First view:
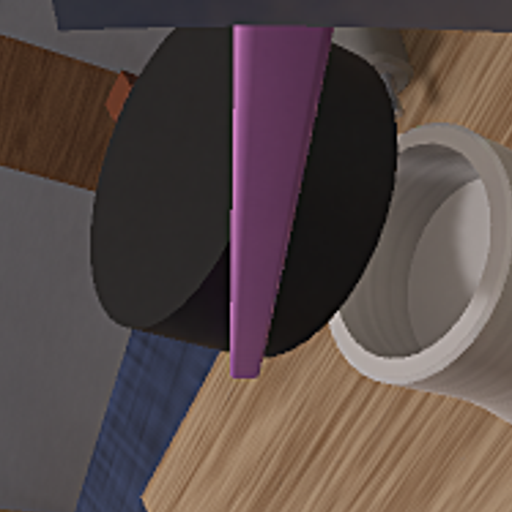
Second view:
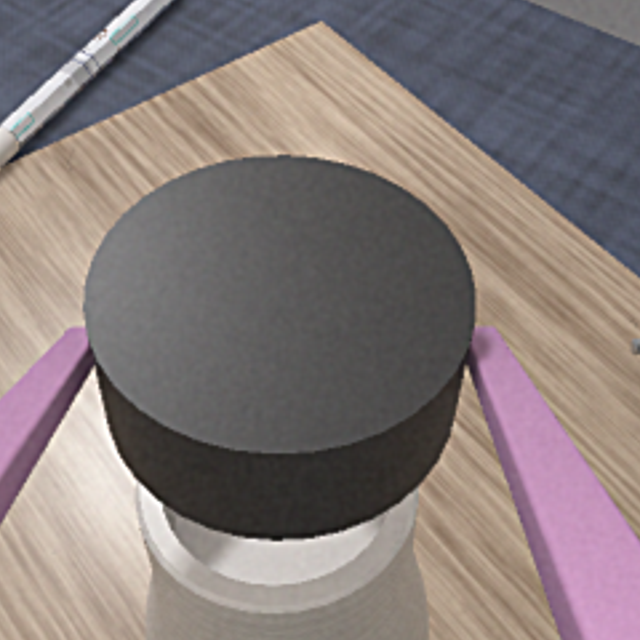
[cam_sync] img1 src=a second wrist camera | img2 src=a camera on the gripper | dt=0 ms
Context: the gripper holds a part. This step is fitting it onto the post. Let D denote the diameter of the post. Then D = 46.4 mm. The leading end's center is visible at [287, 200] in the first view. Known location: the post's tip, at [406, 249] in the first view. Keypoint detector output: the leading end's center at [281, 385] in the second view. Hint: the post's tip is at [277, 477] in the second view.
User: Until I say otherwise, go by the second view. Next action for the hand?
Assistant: Shift the part 1.6 mm to the left. Then slide it straight on.
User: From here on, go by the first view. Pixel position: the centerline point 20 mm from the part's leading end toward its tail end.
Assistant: [177, 161]
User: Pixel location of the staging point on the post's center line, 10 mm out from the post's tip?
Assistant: [363, 234]
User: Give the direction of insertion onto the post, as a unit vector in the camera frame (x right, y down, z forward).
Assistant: [0.83, 0.19, 0.52]
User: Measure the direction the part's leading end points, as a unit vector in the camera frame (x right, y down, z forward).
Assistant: [0.83, 0.22, 0.51]
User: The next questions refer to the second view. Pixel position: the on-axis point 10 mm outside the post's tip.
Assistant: [274, 443]
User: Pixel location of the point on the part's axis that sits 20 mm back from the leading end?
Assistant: [281, 294]
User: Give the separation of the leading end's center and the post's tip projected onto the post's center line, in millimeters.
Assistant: 25.6 mm
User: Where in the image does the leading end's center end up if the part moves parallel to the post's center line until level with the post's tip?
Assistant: [287, 477]
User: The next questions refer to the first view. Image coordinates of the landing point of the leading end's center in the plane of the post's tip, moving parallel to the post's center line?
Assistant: [405, 240]
